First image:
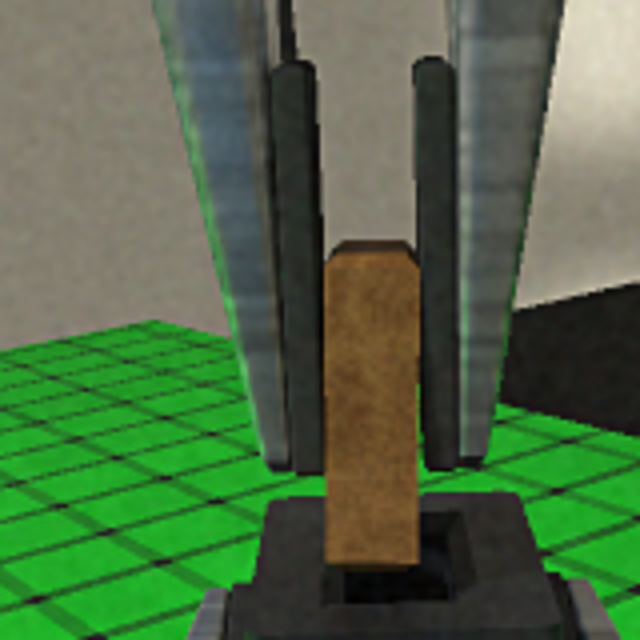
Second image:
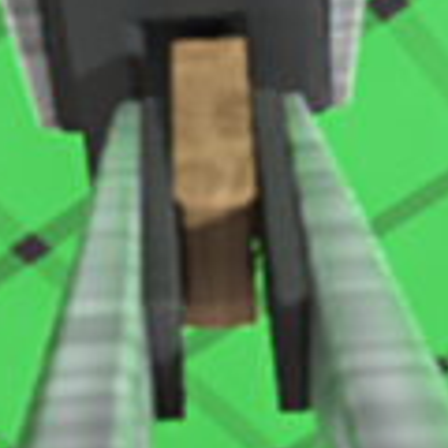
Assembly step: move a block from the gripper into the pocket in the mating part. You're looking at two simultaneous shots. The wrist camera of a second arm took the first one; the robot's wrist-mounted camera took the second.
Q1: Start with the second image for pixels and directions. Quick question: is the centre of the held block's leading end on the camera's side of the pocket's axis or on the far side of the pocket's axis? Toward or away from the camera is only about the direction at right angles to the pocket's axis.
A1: camera's side
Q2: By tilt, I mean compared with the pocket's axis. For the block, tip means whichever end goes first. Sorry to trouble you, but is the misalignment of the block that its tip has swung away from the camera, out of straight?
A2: No
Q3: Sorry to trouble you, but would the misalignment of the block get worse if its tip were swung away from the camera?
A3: No
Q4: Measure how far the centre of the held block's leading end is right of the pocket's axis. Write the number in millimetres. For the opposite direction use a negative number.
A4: 1.9
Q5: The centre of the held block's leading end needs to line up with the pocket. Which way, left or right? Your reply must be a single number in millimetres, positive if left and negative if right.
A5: 1.9
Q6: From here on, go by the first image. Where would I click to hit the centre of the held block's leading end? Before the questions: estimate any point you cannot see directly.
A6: (373, 544)
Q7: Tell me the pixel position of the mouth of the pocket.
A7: (397, 553)
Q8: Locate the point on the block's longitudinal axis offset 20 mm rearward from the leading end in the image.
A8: (373, 281)
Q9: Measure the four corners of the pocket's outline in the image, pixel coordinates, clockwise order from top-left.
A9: (344, 519), (446, 516), (459, 593), (341, 596)
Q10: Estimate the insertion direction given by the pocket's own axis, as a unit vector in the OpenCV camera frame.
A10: [0.02, 0.93, 0.37]
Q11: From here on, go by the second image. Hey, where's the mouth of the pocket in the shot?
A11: (192, 108)
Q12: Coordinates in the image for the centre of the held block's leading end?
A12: (212, 103)
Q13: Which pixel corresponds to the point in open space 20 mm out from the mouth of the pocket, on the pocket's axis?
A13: (201, 241)
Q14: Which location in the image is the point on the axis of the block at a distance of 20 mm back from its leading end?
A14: (217, 248)
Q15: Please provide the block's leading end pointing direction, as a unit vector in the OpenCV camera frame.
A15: [-0.01, -0.62, 0.79]
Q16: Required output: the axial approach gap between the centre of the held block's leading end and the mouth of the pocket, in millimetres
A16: 1.3 mm
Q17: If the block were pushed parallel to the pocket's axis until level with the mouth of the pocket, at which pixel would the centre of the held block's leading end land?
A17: (211, 95)
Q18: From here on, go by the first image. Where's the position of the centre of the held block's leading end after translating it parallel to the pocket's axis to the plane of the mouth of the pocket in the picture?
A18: (373, 560)
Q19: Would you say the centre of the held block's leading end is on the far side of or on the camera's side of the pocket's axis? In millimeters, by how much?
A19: camera's side, 1.4 mm
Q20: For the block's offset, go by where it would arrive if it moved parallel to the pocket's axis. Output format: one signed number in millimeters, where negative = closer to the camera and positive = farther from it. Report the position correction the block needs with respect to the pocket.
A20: 1.4
